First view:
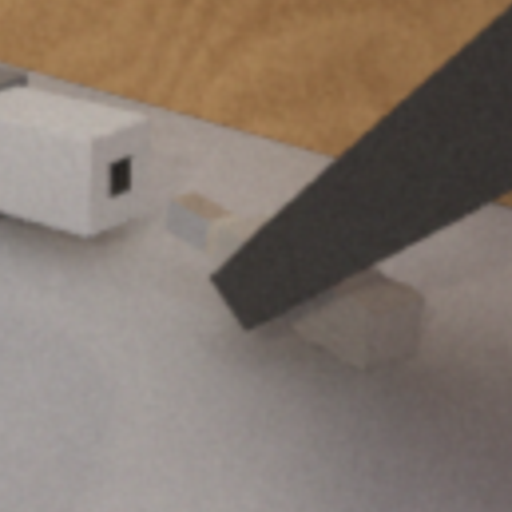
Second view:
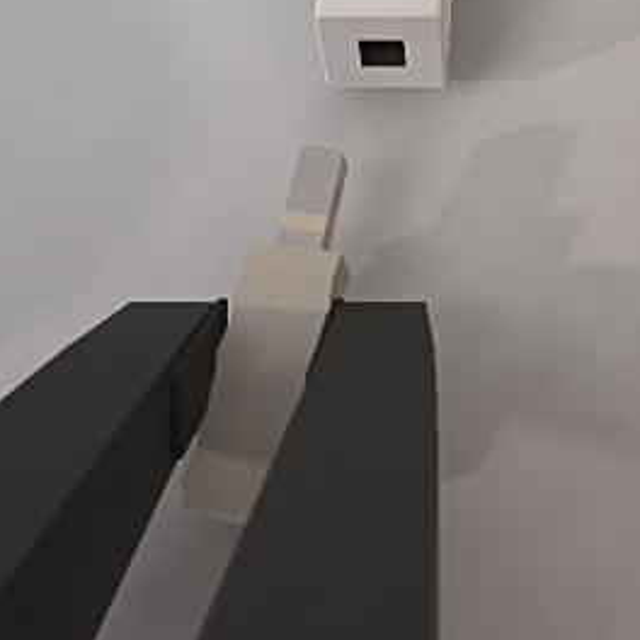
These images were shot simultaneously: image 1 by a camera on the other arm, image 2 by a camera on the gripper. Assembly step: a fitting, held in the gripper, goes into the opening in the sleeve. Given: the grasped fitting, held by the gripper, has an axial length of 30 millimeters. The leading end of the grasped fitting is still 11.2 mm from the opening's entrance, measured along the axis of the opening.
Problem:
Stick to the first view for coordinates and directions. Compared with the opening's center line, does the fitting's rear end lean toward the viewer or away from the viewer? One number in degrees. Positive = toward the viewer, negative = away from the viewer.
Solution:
4
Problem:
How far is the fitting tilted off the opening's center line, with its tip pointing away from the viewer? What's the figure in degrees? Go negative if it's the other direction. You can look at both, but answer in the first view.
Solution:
4
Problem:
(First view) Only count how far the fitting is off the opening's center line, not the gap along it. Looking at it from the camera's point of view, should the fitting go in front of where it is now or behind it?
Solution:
behind
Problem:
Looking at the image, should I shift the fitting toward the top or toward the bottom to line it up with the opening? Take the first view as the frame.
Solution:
Shift it toward the top of the image.
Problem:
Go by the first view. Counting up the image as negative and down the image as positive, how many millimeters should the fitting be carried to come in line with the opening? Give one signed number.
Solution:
-2.0 mm
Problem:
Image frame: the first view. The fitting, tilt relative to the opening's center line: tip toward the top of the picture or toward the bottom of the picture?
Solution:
Up
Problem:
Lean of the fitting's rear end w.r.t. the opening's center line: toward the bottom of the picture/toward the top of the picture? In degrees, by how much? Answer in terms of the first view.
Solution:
13 degrees down
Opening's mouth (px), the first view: [120, 176]
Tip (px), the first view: [178, 209]
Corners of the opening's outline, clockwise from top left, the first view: [109, 163], [132, 154], [131, 189], [108, 199]
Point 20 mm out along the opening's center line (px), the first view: [267, 214]
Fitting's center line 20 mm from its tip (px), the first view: [316, 289]
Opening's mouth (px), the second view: [382, 53]
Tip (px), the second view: [325, 154]
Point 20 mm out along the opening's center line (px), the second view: [364, 241]
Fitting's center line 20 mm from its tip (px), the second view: [269, 383]
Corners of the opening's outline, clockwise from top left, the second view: [357, 39], [403, 39], [406, 66], [361, 66]
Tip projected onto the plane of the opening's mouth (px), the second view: [337, 54]
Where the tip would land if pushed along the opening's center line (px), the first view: [97, 188]
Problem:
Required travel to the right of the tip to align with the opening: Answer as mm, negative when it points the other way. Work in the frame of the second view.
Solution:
4.4
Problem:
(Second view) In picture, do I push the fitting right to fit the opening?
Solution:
Yes
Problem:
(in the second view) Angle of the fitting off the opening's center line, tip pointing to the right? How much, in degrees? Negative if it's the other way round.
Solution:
7
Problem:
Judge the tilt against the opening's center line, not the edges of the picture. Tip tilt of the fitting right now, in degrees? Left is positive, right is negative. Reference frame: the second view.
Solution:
-7°
